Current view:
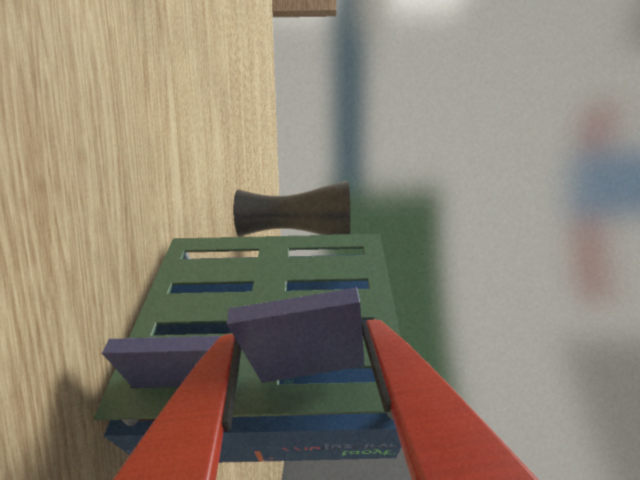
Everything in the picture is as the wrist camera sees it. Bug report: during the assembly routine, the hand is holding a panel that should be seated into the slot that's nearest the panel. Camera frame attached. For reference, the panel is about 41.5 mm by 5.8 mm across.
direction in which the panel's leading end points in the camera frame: [0.11, 0.71, 0.70]
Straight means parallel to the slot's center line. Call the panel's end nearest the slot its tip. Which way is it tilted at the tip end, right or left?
right
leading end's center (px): [312, 367]
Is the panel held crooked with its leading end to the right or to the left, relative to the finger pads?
right
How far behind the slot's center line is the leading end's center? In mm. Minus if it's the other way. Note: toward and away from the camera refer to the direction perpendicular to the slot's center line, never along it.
1.4
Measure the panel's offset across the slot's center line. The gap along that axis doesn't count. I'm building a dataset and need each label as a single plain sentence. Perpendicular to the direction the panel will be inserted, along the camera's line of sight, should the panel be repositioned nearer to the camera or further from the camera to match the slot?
It should be repositioned nearer to the camera.
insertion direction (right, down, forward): [0.01, 0.73, 0.68]
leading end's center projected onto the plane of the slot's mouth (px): [313, 372]
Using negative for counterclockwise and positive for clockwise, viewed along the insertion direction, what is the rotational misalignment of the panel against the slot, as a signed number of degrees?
-5°
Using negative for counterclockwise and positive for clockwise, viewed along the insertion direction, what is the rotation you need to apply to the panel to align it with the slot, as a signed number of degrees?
+5°
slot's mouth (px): [330, 374]
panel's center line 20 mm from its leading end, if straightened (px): [310, 342]
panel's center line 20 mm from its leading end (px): [305, 344]
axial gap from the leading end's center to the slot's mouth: 4.0 mm
